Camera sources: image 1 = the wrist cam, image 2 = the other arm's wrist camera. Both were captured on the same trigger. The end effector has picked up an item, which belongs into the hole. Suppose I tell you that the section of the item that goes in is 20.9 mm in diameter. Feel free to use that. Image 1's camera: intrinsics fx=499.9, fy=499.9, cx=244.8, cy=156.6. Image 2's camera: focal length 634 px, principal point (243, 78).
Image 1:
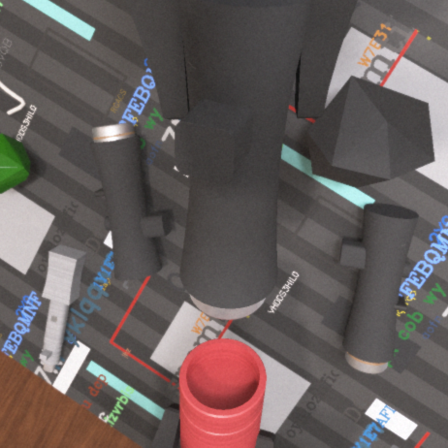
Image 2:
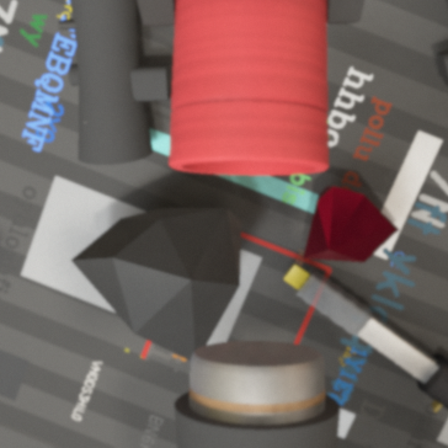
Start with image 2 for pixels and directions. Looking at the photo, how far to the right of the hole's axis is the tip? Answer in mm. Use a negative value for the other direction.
1.8
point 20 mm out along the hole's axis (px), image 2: (246, 301)
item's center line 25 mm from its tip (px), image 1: (232, 217)
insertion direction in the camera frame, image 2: [0.02, -0.97, 0.23]
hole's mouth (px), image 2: (248, 168)
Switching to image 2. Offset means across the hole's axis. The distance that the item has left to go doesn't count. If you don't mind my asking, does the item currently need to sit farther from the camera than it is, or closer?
closer
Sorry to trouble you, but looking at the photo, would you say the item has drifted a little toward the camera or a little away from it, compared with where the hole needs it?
away
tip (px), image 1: (227, 290)
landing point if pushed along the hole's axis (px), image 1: (223, 355)
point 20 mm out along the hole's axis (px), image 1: (225, 329)
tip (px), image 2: (257, 352)
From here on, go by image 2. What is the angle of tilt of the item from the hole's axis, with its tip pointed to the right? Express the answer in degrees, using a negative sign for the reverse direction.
0
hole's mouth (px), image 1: (223, 374)
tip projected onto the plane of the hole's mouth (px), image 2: (259, 172)
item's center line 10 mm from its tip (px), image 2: (256, 421)
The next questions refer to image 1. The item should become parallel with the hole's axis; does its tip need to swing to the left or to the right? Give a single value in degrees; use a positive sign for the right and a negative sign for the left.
0
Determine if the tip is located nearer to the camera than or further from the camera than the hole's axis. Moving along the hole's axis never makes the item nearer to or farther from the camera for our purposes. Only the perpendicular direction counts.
further
